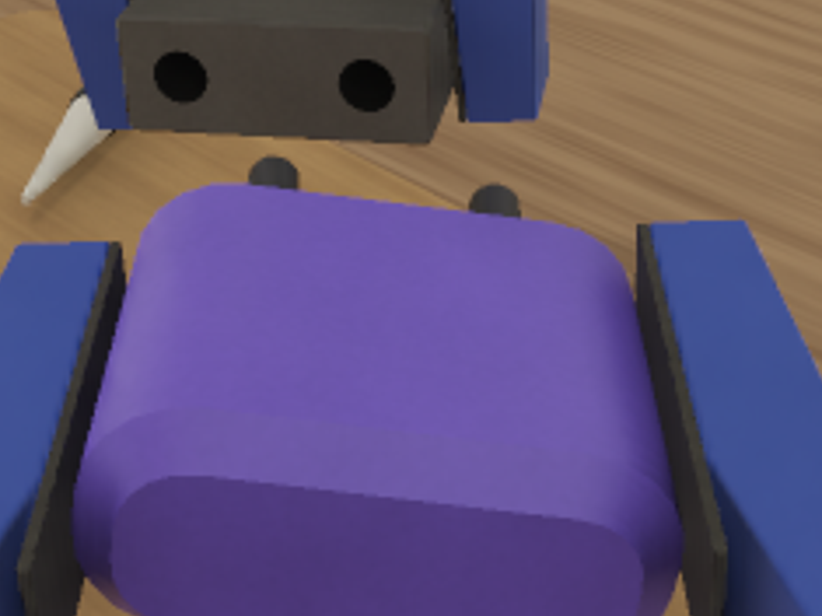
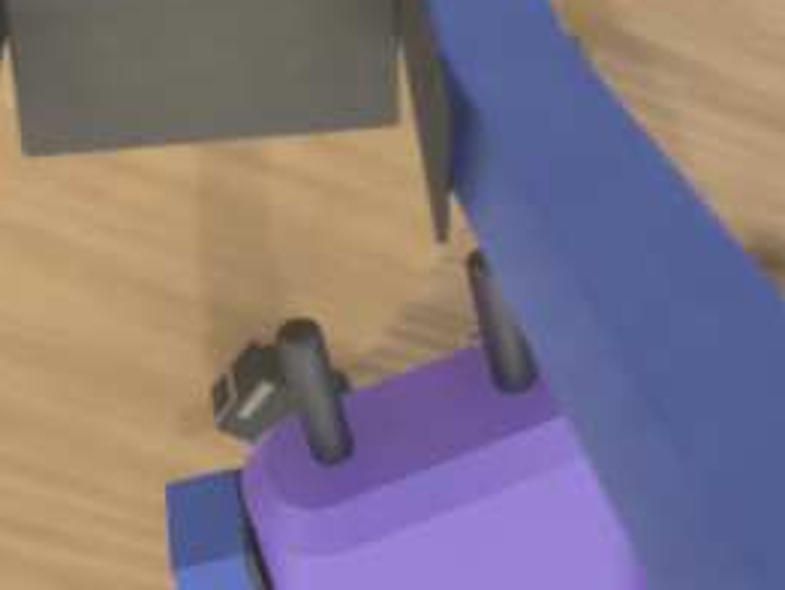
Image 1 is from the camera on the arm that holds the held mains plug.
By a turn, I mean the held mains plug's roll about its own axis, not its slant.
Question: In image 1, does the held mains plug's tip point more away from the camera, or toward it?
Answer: away

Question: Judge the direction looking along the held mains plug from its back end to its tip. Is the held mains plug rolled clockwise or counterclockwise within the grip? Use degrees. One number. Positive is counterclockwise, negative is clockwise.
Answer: -10

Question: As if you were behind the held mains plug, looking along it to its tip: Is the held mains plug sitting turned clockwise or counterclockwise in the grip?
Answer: clockwise

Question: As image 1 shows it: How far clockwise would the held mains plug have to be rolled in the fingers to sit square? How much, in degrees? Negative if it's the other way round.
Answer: -10
